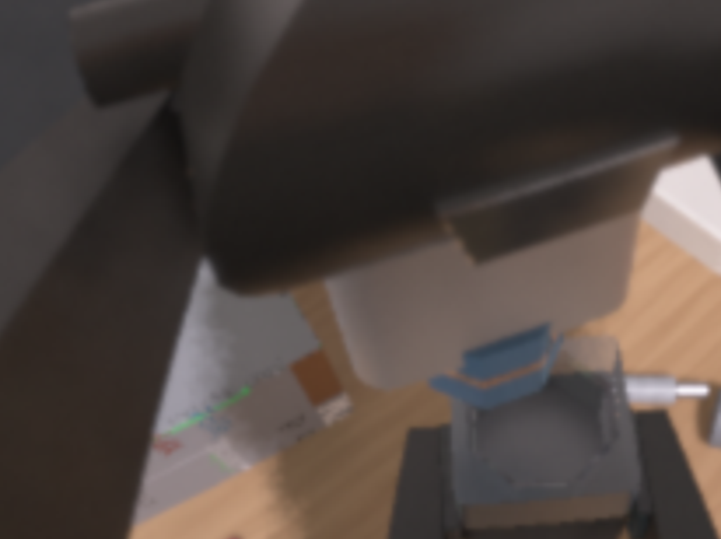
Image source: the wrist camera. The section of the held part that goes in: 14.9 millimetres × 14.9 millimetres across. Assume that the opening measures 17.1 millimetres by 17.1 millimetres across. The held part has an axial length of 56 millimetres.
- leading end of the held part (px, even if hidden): (487,345)
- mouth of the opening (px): (541,416)
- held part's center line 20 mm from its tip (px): (479,236)
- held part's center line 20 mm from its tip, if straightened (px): (479,236)
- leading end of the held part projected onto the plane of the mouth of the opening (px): (492,419)
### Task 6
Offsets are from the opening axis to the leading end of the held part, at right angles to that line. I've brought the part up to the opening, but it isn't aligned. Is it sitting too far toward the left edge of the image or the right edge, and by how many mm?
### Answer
The left edge, 6 mm
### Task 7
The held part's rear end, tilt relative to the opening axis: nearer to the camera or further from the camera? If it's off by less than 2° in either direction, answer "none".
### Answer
none
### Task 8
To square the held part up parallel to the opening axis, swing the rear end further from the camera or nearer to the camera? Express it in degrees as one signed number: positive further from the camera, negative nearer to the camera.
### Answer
0
